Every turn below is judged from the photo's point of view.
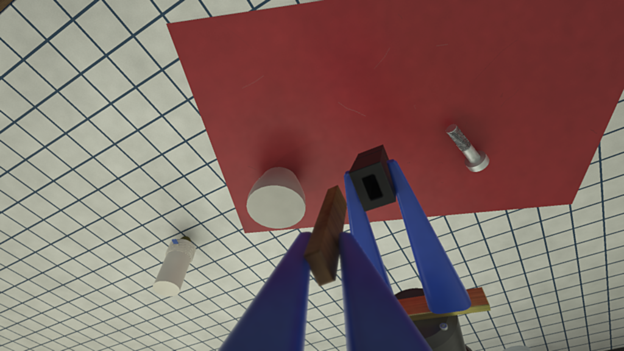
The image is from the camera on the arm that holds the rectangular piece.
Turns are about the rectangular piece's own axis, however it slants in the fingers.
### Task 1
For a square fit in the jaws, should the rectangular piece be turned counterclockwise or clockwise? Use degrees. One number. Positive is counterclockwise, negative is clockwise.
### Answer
-26
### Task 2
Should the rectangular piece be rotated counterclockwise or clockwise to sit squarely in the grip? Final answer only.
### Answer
clockwise
